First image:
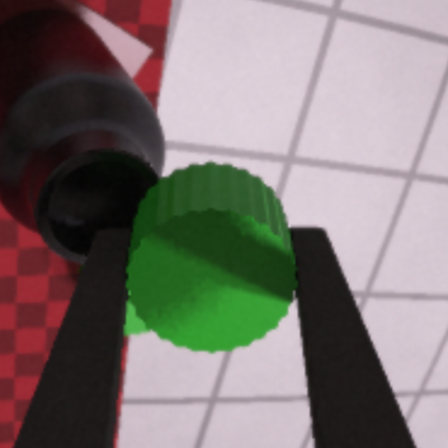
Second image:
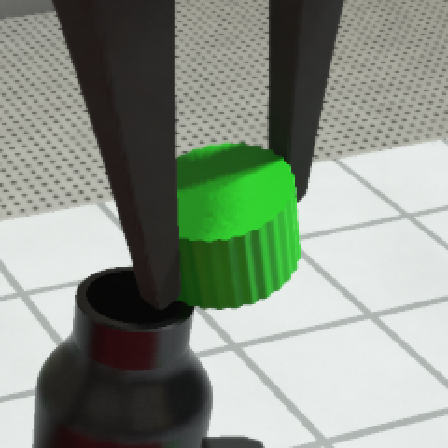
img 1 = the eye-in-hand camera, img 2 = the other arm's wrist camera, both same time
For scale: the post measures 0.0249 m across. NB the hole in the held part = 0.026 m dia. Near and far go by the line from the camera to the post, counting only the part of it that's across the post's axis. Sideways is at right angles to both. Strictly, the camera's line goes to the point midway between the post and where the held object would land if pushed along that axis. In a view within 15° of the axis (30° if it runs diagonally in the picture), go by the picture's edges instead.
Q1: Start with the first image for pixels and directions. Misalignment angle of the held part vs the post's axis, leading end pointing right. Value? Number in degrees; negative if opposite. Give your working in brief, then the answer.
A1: Leading end at [210, 232]
10 mm back along its center line: [211, 258]
If it were straight, that would be at [228, 258]
The difference has a component of 15.4 px left
At about 5.51 px/mm, that's 15.4 / 5.51 = 2.8 mm
Its rear end leans asin(2.8 / 10) = 16° that way, so its leading end points right
Answer: 16

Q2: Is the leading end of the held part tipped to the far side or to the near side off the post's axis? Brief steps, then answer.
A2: Leading end at [210, 232]
10 mm back along its center line: [211, 258]
If it were straight, that would be at [228, 258]
The difference has a component of 6.4 px to the near side
At about 4.4 px/mm, that's 6.4 / 4.4 = 1.5 mm
Its rear end leans asin(1.5 / 10) = 9° that way, so its leading end points to the far side
Answer: far side

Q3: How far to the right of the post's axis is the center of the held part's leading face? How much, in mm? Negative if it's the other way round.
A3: 16.0

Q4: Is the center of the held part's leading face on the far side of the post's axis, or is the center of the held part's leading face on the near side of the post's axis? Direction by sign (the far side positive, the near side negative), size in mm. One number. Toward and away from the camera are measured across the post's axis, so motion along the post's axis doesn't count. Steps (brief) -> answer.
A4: The first image: leading end at [210, 232], post at [101, 210]
The second image: leading end at [227, 259], post at [135, 296]
Let g be the gap along the axis, d the offset away from the first image's camera, and s the offset to the right in the first image
s ≈ 16.0 mm
In the first image it looks 12.5 mm out along the axis: 0.5 g + 0.86 d - 0.09 s = 12.5
In the second image it looks 9.5 mm out along the axis: 0.84 g - 0.19 d + 0.5 s = 9.5
Solving: g = 4.8 mm, d = 13.4 mm
Answer: 13.4
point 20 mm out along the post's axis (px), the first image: [126, 264]
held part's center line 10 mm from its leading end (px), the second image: [222, 223]
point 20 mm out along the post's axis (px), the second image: [145, 210]
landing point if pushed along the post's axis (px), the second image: [224, 279]
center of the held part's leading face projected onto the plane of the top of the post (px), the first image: [203, 220]
